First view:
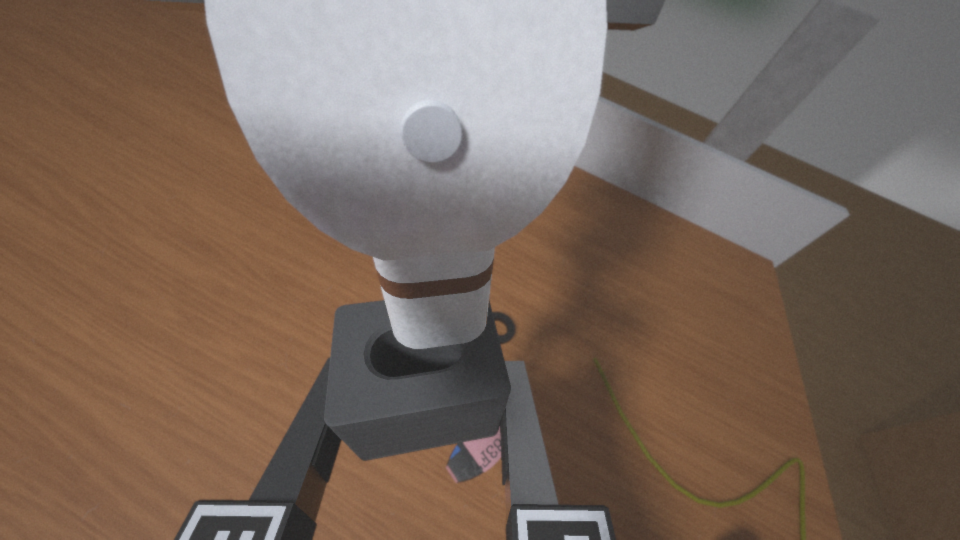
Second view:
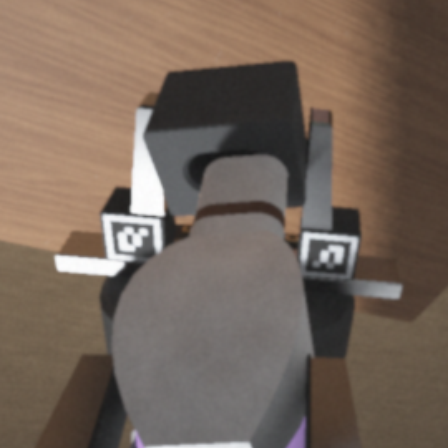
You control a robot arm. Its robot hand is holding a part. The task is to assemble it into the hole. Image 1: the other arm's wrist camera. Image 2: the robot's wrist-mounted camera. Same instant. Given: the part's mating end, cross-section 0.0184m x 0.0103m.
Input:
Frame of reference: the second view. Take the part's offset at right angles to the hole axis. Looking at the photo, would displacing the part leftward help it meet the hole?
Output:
Yes

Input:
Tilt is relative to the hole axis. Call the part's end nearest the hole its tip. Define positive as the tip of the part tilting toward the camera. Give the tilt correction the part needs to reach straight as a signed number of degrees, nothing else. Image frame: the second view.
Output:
2

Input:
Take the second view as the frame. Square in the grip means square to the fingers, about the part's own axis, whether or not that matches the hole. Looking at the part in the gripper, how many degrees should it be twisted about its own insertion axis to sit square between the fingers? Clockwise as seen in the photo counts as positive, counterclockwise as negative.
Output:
7°

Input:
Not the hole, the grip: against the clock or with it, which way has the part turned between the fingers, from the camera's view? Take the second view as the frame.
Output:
against

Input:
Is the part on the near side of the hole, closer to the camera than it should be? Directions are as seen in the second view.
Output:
Yes

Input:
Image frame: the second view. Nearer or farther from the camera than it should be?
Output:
nearer
